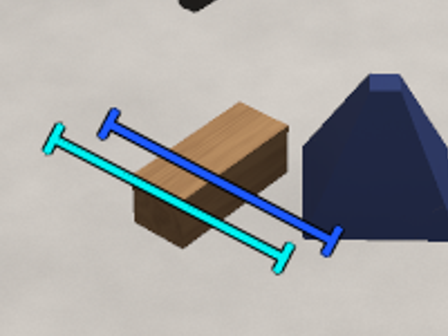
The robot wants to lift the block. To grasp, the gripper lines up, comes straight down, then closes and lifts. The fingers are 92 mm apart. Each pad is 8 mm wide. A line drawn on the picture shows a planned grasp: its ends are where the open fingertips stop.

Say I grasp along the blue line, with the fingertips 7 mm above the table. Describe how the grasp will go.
It's held firmly, and lifts cleanly.
